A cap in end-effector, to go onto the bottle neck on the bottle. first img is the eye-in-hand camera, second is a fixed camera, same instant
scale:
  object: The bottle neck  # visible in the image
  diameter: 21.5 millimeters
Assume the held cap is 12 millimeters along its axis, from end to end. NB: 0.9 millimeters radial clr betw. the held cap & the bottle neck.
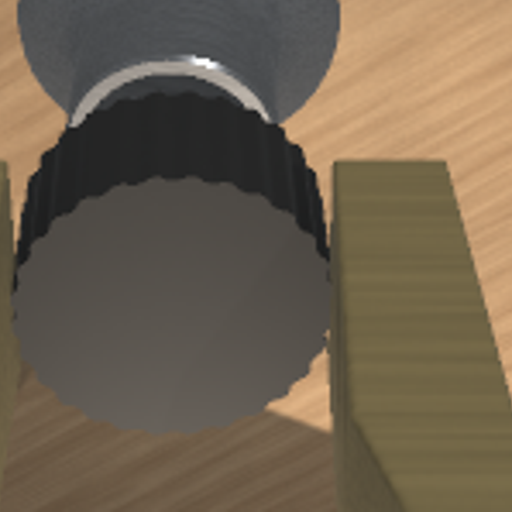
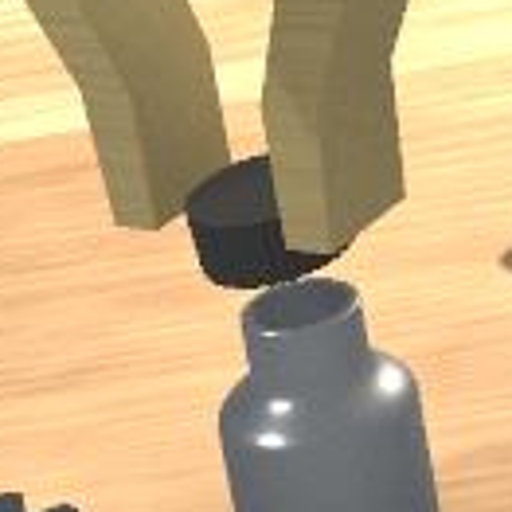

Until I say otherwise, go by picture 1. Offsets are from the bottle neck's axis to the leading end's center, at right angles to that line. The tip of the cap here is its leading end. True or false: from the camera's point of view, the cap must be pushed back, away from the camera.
True
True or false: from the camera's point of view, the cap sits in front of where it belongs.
True
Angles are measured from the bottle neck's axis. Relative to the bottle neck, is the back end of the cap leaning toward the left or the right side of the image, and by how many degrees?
Toward the right side, 3 degrees
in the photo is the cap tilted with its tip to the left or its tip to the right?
left
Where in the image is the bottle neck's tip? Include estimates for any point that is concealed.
(171, 143)
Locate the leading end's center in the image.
(173, 217)
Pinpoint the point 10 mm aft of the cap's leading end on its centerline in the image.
(173, 294)
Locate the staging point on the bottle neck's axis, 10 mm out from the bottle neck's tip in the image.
(166, 215)
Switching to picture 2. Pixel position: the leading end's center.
(280, 247)
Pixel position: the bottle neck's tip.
(299, 304)
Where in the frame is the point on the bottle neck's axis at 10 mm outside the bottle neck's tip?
(289, 253)
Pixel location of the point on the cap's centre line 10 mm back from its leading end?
(265, 196)
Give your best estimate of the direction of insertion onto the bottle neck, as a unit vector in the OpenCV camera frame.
[0.15, 0.96, 0.25]
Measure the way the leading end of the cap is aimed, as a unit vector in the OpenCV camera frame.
[0.23, 0.93, 0.28]
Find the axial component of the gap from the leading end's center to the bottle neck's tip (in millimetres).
11.7 mm
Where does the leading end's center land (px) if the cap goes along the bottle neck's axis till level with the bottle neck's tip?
(291, 308)
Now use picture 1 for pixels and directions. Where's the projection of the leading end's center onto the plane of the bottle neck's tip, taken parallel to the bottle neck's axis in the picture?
(178, 132)
